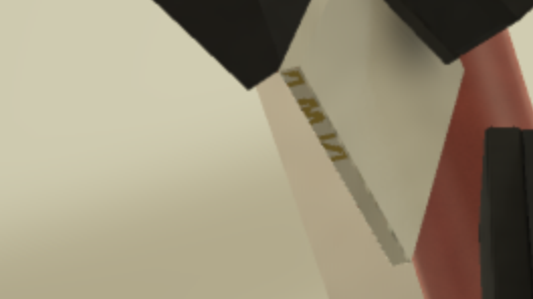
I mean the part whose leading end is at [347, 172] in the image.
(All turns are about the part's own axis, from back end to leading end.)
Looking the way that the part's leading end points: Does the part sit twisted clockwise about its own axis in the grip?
no
